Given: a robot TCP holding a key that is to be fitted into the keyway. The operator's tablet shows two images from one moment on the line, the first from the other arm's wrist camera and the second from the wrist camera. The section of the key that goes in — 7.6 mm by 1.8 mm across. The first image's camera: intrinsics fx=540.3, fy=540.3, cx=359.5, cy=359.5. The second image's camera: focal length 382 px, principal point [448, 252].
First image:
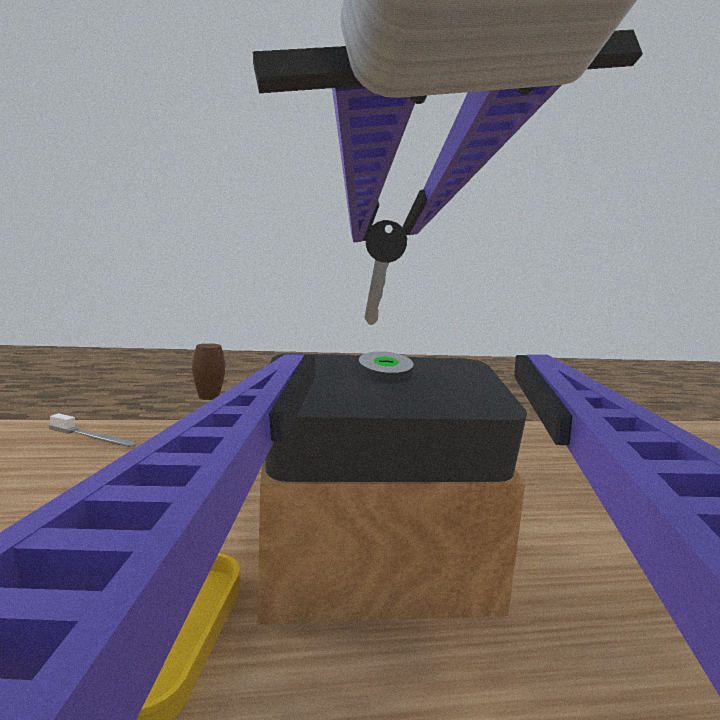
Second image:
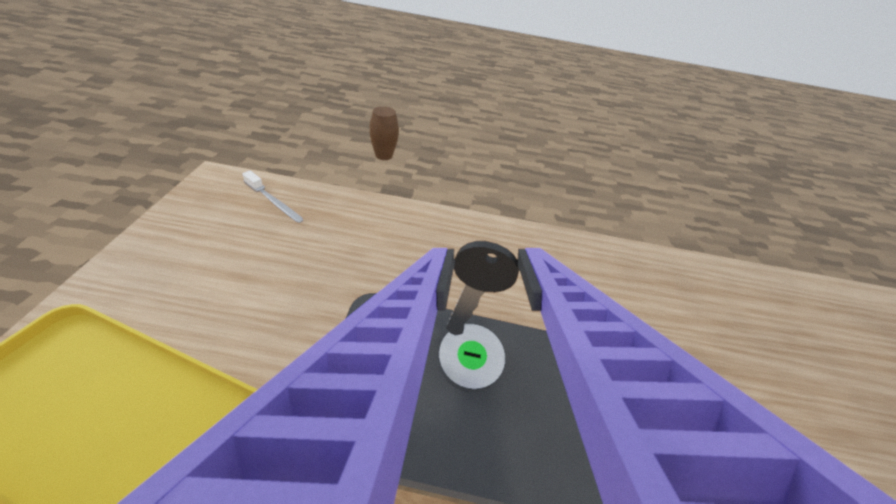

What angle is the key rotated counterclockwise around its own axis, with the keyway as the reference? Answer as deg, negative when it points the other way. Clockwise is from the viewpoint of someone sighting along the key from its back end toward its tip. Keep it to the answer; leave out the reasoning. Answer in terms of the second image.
-5

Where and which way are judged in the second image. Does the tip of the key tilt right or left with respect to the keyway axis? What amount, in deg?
Left, 6°

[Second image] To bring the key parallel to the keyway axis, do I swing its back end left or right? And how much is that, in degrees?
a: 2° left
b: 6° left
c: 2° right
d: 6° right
b

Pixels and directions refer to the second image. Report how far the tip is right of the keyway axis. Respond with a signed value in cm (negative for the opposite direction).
-1.0

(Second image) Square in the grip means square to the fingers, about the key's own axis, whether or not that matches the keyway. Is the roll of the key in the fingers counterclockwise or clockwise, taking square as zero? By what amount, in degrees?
Clockwise, 12°

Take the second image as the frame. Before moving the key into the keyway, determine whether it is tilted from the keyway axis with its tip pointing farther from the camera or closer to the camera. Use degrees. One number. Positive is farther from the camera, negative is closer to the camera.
-8

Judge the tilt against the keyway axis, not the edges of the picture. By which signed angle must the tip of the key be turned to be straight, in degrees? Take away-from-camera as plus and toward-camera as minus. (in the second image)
+8°
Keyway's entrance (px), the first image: [386, 361]
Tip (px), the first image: [370, 324]
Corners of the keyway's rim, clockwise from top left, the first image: [378, 360], [393, 360], [393, 362], [379, 362]
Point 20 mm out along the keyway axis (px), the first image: [389, 326]
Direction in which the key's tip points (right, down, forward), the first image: [-0.18, 0.95, 0.24]
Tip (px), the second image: [453, 332]
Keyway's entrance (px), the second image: [472, 354]
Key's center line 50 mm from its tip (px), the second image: [492, 253]
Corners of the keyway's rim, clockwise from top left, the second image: [464, 350], [481, 354], [480, 358], [463, 355]
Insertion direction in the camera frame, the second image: [-0.09, 0.58, 0.81]
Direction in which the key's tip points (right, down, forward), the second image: [-0.23, 0.64, 0.73]
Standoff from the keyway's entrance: 2.1 cm
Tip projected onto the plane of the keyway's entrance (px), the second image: [448, 352]
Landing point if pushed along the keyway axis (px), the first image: [367, 361]

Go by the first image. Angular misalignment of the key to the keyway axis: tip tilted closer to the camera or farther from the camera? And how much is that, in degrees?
Closer, 8°

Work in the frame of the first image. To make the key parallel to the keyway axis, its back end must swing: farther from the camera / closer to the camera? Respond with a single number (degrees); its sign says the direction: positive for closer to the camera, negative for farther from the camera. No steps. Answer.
8
